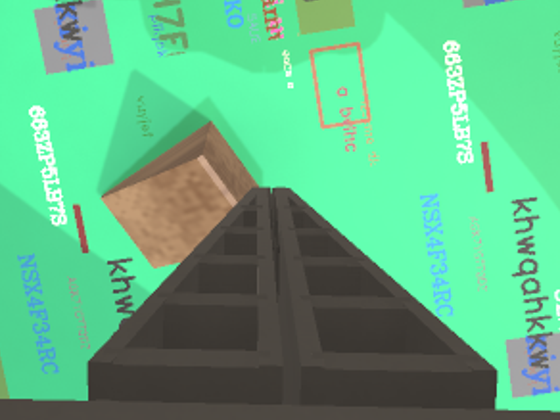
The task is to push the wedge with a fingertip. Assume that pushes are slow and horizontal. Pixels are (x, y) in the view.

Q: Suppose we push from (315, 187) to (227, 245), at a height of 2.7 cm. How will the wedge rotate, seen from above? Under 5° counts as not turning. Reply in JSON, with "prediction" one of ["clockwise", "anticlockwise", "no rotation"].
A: {"prediction": "clockwise"}
